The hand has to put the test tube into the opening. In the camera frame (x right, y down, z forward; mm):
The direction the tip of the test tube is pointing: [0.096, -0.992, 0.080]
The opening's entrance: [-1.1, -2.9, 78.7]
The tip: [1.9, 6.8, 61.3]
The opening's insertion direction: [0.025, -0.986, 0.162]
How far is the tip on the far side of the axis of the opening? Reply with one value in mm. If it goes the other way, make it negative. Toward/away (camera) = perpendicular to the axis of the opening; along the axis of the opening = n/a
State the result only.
-16
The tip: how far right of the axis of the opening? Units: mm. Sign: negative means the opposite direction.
3
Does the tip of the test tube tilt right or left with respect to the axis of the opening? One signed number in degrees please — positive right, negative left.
4
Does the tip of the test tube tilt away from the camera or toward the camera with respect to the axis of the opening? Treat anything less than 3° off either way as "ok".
Toward
